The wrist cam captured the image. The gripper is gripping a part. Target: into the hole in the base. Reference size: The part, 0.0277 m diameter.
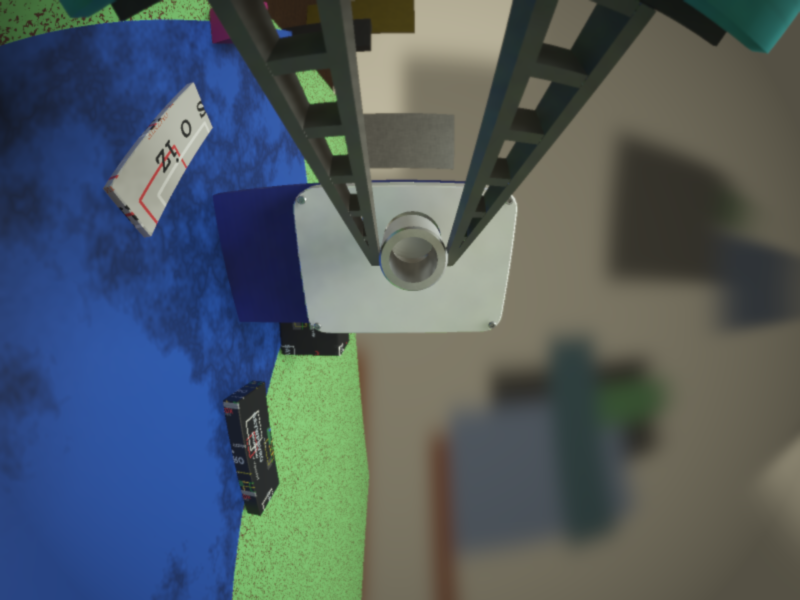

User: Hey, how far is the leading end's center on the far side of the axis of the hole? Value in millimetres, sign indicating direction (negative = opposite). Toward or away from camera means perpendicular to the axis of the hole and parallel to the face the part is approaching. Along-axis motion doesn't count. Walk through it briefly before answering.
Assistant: Leading end at (411, 243), hole at (412, 239)
Gap along the axis ≈ 12.5 mm
Pushed straight in, it lands at (410, 235)
Its miss has a component of 3.6 px towards the camera
Scale that way ≈ 1.86 px/mm
Offset = 3.6 / 1.86 = 1.9 mm
Answer: -1.9
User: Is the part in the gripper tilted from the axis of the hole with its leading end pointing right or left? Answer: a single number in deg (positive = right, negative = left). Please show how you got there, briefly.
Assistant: Leading end at (411, 243)
20 mm back along its center line: (413, 256)
If it were straight, that would be at (414, 258)
The difference has a component of 0.6 px left
At about 2.42 px/mm, that's 0.6 / 2.42 = 0.2 mm
Its back end leans asin(0.2 / 20) = 1° that way, so its leading end points right
Answer: 1
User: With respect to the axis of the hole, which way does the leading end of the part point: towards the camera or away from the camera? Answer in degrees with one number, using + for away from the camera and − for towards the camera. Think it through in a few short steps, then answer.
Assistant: Leading end at (411, 243)
20 mm back along its center line: (413, 256)
If it were straight, that would be at (414, 258)
The difference has a component of 1.9 px towards the camera
At about 2.25 px/mm, that's 1.9 / 2.25 = 0.8 mm
Its back end leans asin(0.8 / 20) = 2° that way, so its leading end points away from the camera
Answer: 2
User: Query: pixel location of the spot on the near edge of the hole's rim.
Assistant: (408, 211)
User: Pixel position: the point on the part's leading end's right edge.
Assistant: (440, 239)
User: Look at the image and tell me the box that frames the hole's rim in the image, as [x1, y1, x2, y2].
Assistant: [383, 211, 441, 265]
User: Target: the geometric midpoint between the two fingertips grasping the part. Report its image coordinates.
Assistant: (412, 261)
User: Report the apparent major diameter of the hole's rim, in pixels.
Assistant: 58 px
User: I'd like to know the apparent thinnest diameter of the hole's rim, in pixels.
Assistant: 54 px
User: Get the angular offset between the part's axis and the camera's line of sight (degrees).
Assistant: 16°
